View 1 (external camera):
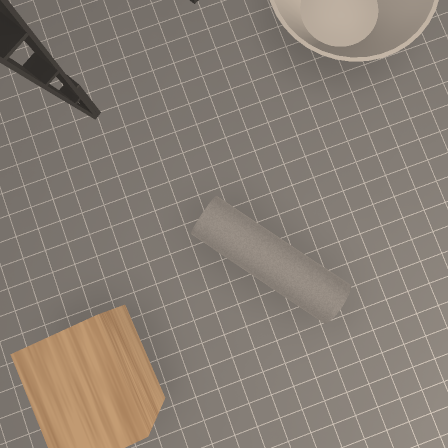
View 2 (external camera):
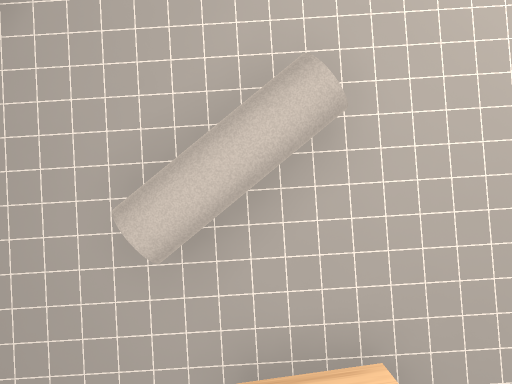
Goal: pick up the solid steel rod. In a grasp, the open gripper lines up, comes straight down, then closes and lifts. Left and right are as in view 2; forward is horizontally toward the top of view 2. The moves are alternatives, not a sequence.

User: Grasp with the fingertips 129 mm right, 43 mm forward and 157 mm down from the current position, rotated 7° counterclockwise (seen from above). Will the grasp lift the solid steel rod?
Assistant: Yes.

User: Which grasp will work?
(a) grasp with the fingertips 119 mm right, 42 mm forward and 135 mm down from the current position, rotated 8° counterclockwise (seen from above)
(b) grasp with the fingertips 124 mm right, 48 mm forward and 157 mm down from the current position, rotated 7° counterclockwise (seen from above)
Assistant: (b)

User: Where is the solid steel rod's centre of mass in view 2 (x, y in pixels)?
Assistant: [231, 158]
